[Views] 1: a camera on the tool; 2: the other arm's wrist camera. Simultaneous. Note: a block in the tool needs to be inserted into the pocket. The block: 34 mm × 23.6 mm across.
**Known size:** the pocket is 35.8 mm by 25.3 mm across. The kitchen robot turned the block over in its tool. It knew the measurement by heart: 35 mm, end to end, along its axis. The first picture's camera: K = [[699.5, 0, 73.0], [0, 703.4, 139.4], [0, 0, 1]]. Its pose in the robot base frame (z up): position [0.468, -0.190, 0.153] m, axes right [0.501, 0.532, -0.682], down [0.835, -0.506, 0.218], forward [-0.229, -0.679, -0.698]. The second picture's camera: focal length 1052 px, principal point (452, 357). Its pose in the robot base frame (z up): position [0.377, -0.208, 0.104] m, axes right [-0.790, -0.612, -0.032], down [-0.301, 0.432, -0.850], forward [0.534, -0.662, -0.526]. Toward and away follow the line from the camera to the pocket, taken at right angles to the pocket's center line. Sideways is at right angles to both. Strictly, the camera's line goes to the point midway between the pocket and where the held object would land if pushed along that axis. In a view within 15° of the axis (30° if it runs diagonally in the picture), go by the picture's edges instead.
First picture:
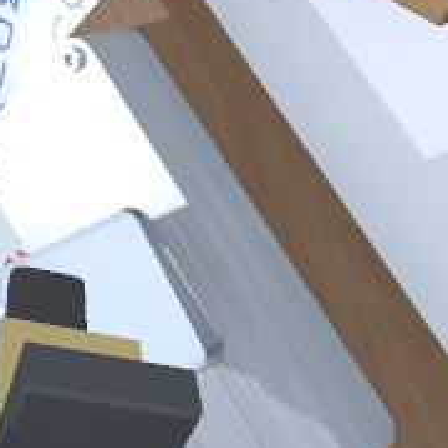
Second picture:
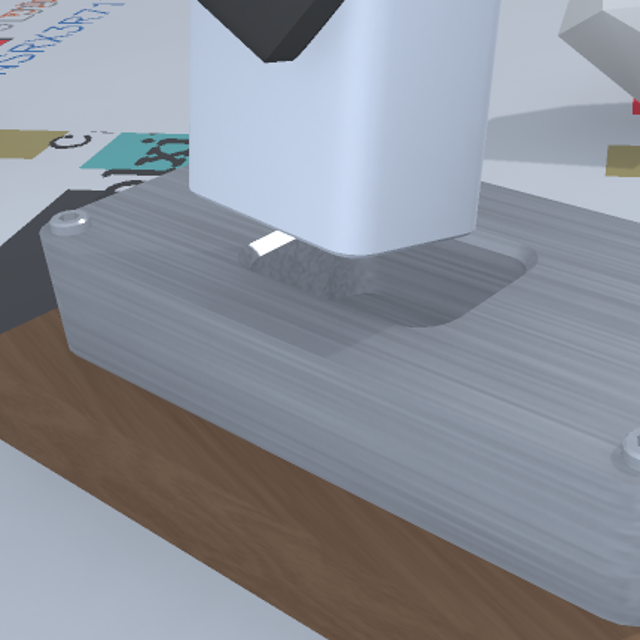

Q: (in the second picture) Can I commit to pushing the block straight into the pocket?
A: No. Tilt the block's tail end 8.5° left and 7.2° to the near side, pivoting on its leading end. Roll it 5.5° counterclockwise, as seen from its tail end. Shift the block 7 mm right and 9 mm to the far side. Then slide it straight in.
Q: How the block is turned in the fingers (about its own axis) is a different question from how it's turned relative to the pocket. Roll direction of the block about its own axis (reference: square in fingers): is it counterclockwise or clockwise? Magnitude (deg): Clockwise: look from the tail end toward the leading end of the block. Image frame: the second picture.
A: 32.4° clockwise
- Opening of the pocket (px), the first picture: (144, 298)
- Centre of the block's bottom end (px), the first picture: (141, 294)
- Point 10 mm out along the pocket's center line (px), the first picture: (117, 315)
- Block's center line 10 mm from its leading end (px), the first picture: (104, 315)
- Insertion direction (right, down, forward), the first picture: [0.68, -0.22, 0.70]
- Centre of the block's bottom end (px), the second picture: (330, 211)
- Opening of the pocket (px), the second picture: (386, 256)
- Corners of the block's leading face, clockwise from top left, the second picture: (184, 190), (314, 172), (480, 232), (350, 262)
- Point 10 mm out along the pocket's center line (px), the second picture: (381, 191)
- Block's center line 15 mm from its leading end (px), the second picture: (336, 94)
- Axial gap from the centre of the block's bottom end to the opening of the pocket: 11 mm
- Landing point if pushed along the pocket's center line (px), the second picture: (338, 289)
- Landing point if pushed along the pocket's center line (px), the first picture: (173, 275)
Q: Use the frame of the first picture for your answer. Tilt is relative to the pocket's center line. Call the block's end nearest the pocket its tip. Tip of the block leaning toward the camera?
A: Yes
